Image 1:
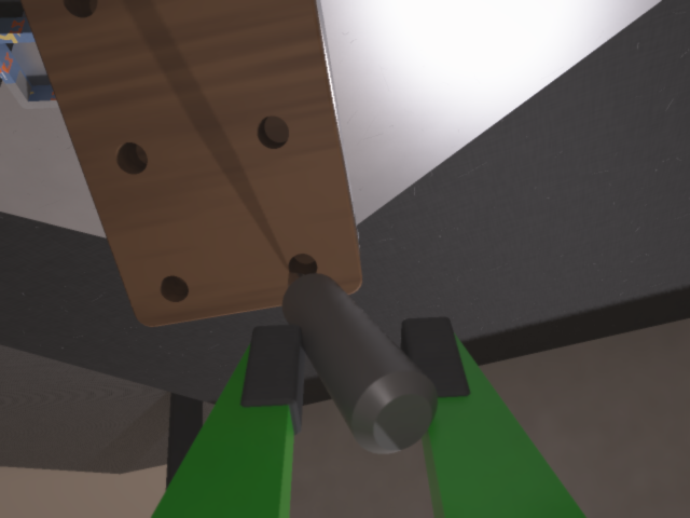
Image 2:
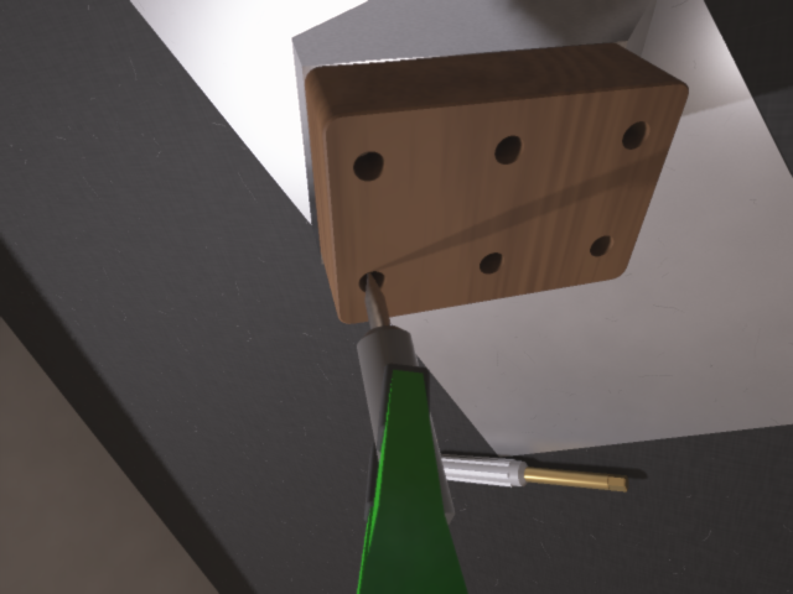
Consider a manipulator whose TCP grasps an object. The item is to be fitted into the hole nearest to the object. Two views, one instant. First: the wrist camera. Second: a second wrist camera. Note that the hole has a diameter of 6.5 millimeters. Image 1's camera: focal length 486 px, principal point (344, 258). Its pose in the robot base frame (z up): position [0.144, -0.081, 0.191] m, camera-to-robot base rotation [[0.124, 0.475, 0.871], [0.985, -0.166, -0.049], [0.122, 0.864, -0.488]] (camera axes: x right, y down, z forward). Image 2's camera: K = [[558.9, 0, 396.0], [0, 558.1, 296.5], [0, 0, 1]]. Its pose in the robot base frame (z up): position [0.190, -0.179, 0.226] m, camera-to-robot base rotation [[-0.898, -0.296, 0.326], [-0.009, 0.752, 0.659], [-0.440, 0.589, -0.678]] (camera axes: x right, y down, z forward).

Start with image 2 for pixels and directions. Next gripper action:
Tilt the object's rear end 6.1 degrees to the right and 18.6 degrees nearer to the camera, pivoting on its tip. Move the object 3.1 mm further from the camera. Then guide it straight in.
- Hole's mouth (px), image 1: (302, 267)
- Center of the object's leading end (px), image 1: (290, 273)
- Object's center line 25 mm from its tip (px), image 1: (324, 318)
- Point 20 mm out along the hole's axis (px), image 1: (295, 306)
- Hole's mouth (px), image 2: (372, 282)
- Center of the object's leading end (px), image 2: (369, 273)
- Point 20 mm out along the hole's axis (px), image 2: (393, 342)
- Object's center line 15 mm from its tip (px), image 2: (382, 331)
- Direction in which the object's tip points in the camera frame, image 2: [-0.21, -0.86, 0.47]
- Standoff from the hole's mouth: 0.3 mm
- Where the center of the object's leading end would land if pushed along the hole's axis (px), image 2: (368, 272)
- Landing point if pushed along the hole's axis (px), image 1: (290, 272)
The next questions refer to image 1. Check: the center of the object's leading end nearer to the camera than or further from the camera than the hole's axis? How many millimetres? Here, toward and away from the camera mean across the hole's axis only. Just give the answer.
1.9 mm further
